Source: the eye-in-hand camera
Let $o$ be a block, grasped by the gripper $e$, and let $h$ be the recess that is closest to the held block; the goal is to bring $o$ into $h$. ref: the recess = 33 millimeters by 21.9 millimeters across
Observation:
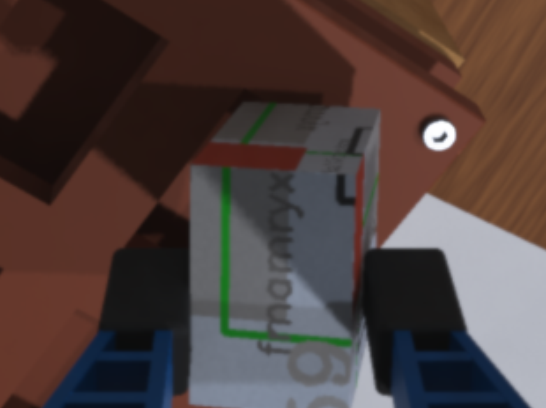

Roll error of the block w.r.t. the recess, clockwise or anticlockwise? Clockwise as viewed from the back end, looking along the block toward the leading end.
Anticlockwise

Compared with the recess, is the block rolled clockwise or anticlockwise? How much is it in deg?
Anticlockwise, 35°

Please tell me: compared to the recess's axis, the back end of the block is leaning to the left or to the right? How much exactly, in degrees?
Left, 12°

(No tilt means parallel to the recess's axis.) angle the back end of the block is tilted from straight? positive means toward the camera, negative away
+14°

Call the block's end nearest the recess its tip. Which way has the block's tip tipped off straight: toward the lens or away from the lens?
Away from the lens, by 14°.

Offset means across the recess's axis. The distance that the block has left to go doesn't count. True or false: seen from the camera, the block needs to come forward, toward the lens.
False

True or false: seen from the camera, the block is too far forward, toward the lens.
True

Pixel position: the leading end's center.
(309, 207)

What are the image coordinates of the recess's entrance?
(240, 203)

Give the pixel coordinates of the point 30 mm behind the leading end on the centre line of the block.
(277, 276)

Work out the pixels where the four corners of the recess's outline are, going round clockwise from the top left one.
(244, 87), (359, 159), (236, 310), (123, 247)

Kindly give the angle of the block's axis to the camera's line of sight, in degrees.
19°

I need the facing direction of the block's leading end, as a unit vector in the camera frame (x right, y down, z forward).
[0.18, -0.18, 0.97]

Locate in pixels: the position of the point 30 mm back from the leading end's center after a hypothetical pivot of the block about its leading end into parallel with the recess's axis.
(335, 322)

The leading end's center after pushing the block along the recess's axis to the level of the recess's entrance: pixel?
(303, 180)
